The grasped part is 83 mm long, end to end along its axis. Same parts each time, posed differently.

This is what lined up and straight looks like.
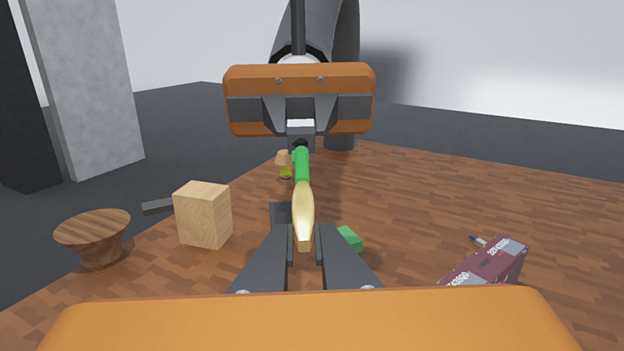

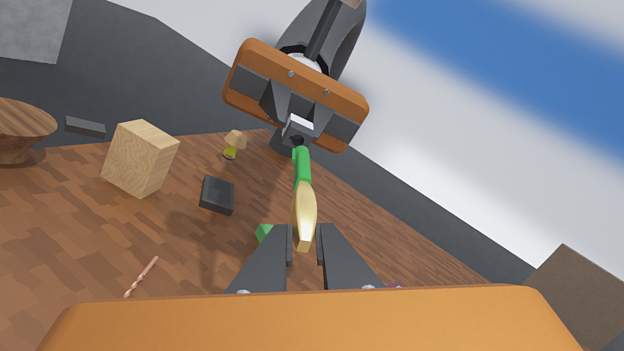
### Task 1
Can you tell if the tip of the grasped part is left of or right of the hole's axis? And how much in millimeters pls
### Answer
Right, 2 mm

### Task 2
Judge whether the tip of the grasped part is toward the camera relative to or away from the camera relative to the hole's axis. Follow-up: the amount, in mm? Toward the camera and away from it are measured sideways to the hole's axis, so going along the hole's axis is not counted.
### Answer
Toward, 5 mm

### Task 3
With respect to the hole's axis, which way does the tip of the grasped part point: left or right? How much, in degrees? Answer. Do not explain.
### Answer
0°

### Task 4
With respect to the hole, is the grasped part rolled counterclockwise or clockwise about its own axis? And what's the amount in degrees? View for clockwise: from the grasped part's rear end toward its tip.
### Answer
Counterclockwise, 12°
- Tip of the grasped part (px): (301, 151)
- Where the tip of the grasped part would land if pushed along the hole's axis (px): (300, 134)
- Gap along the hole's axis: 25 mm

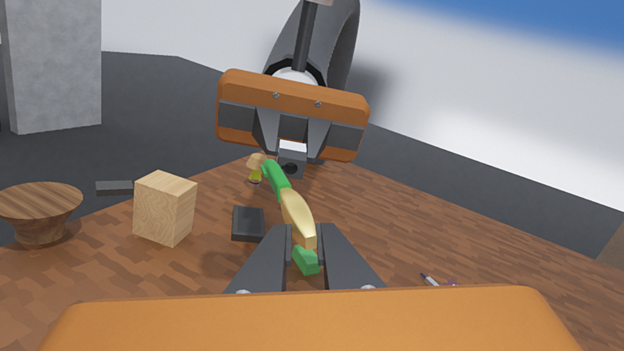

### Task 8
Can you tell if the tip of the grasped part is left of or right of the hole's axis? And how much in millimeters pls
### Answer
Left, 14 mm

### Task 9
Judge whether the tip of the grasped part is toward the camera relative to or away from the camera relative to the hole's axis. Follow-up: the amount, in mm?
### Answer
Toward, 3 mm

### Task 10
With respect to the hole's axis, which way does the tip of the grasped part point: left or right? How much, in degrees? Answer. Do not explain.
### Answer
Left, 15°

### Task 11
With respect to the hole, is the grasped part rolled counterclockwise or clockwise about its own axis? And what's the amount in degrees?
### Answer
Counterclockwise, 13°
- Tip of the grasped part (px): (269, 165)
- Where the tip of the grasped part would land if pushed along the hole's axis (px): (269, 162)
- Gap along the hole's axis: 4 mm

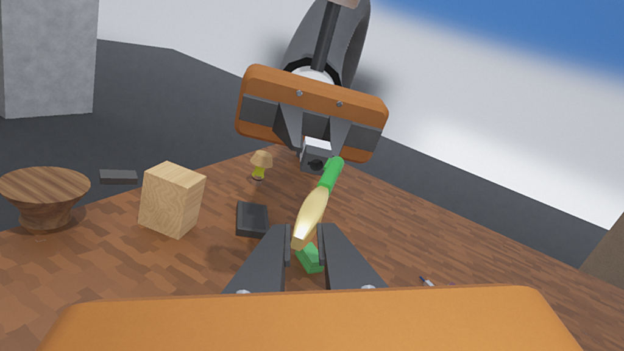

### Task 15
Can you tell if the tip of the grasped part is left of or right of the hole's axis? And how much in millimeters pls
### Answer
Right, 14 mm

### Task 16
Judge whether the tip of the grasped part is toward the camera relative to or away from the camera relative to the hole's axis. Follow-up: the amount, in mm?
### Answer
Toward, 4 mm

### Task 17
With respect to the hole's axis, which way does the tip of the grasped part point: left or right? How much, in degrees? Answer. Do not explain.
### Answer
Right, 17°

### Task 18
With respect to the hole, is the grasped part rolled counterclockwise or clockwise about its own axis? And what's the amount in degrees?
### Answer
Counterclockwise, 2°
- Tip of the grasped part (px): (337, 162)
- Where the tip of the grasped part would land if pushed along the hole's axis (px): (336, 156)
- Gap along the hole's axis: 8 mm

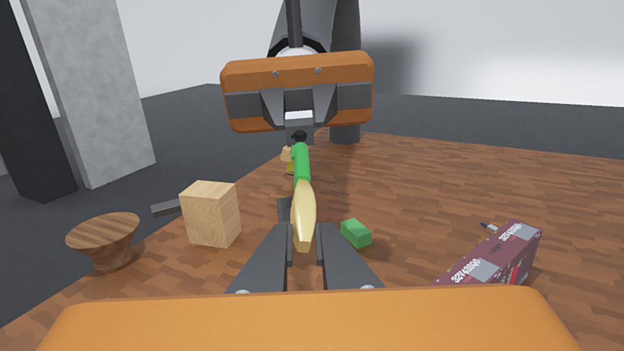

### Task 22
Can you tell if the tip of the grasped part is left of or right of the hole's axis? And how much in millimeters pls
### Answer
0 mm

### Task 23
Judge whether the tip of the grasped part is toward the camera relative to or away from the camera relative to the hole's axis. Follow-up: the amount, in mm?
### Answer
Away, 3 mm

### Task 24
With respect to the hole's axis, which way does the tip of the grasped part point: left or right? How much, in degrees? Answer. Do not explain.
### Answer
0°

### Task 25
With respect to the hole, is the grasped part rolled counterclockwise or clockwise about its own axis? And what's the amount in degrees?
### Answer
Clockwise, 16°
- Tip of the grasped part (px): (300, 148)
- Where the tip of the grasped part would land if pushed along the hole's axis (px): (300, 140)
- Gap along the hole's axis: 11 mm

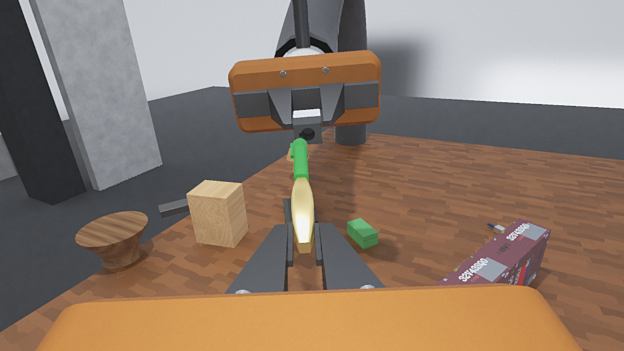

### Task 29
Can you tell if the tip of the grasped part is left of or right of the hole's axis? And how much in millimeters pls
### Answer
Left, 5 mm

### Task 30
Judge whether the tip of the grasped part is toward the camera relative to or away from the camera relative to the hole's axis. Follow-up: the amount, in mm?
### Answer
0 mm

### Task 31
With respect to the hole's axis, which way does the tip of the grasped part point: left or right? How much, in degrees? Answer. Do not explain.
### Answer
Left, 1°

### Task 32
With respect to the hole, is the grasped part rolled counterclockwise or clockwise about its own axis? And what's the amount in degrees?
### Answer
Clockwise, 2°
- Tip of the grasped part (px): (299, 144)
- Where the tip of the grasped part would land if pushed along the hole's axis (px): (299, 135)
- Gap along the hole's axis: 13 mm

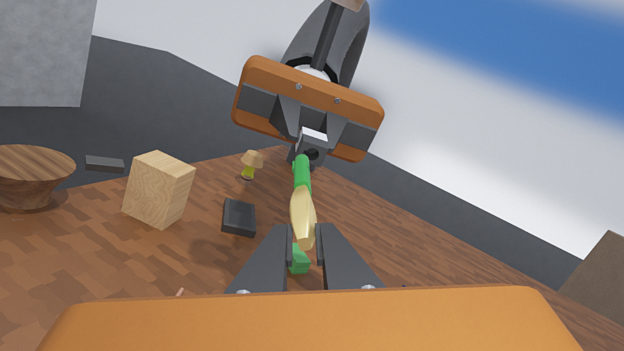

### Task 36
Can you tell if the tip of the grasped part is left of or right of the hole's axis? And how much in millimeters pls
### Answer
Left, 7 mm

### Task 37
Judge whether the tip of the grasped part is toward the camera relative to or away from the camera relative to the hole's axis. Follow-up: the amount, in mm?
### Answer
Toward, 1 mm

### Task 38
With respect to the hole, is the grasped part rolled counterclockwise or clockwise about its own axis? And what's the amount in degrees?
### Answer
Counterclockwise, 36°
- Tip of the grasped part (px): (301, 160)
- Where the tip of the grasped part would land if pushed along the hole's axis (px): (301, 154)
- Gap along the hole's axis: 9 mm

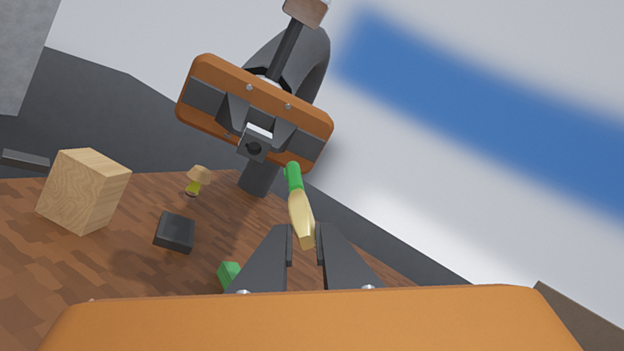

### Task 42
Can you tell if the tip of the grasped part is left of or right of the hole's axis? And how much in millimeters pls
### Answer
Right, 24 mm

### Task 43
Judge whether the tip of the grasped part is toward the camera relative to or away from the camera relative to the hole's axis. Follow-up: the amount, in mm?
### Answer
Away, 12 mm

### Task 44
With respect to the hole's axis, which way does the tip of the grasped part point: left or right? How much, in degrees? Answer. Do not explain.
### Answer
0°

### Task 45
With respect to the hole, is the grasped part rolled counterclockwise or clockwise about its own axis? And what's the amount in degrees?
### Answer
Counterclockwise, 43°
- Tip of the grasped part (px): (292, 167)
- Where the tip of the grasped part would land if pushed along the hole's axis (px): (292, 164)
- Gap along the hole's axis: 4 mm
